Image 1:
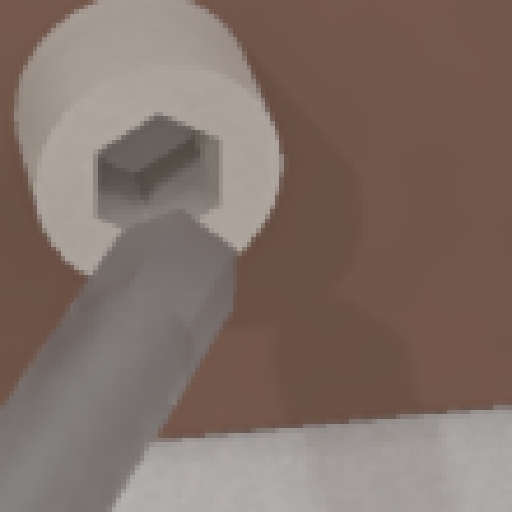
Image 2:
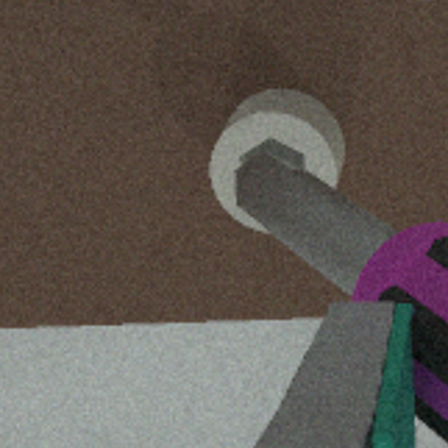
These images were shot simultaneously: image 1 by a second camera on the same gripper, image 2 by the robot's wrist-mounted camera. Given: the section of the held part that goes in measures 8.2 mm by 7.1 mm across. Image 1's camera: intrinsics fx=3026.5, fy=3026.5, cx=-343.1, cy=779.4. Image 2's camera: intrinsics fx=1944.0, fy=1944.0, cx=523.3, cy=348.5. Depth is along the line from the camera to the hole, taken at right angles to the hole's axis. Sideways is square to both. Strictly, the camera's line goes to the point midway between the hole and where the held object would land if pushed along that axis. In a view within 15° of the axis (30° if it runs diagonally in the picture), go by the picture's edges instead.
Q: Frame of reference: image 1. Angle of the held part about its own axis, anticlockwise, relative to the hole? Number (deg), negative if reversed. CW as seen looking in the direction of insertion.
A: -2

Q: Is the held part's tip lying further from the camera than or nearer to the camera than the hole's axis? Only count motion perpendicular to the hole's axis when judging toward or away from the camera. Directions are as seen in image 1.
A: further

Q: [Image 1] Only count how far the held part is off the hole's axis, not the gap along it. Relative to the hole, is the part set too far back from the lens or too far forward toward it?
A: Too far back from the lens, 1.4 mm.

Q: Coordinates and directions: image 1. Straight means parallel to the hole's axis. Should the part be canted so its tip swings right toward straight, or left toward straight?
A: Left
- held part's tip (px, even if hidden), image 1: (180, 264)
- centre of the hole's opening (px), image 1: (158, 179)
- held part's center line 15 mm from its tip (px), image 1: (99, 391)
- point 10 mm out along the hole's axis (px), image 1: (184, 255)
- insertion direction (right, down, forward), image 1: [-0.03, -0.61, 0.79]
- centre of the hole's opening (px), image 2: (273, 173)
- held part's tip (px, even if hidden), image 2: (263, 183)
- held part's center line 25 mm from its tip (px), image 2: (341, 240)
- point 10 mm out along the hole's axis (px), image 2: (262, 199)
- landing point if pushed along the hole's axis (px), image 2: (272, 161)
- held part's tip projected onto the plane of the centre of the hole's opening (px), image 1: (158, 200)

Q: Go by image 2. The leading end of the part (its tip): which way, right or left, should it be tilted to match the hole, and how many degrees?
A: Right, 23°

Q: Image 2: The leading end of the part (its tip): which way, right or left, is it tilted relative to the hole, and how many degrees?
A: Left, 23°
